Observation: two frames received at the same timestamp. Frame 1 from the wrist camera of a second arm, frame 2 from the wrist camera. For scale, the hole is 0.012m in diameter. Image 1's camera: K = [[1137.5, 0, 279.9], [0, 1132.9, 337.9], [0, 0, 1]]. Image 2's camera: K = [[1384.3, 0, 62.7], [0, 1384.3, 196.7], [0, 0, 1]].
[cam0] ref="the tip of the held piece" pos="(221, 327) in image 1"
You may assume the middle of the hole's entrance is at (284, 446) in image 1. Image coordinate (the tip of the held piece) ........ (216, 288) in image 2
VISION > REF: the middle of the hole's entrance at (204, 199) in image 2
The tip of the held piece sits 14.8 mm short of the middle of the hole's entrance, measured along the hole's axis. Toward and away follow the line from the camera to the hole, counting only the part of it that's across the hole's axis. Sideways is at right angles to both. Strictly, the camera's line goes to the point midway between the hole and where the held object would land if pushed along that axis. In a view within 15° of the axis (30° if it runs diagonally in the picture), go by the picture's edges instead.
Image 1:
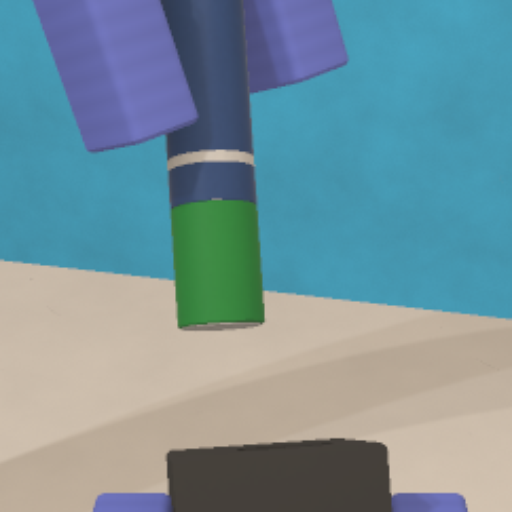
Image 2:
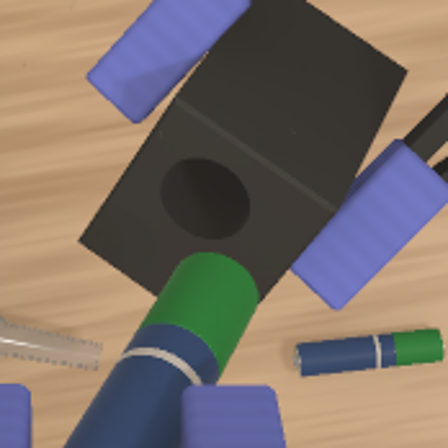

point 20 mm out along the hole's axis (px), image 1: (273, 283)
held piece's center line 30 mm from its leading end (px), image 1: (205, 82)
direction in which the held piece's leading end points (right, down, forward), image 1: [0.07, 1.00, -0.06]
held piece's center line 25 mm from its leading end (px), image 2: (138, 421)
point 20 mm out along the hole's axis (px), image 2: (147, 287)
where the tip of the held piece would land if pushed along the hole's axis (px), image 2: (254, 222)
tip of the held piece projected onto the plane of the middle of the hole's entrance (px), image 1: (229, 450)
